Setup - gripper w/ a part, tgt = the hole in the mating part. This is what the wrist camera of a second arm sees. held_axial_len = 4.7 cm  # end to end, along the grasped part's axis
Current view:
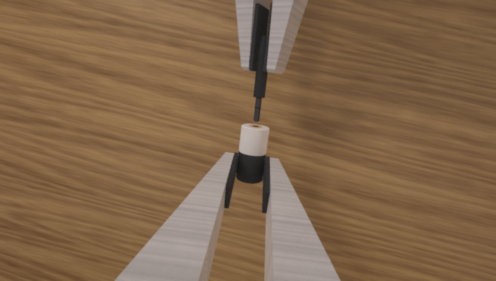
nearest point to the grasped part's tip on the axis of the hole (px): (255, 122)
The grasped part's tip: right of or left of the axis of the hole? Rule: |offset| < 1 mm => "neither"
neither
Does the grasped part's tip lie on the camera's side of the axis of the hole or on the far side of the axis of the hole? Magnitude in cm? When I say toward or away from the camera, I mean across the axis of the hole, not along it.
Can't tell exactly from this view: probably between 0.3 cm to the far side and 1.7 cm to the far side. I'd look again from closer, or from another side.
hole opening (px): (255, 126)
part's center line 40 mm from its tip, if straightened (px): (265, 49)
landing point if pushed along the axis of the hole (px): (255, 124)
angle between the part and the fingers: 0 degrees
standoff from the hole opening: 0.2 cm
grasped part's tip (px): (256, 121)
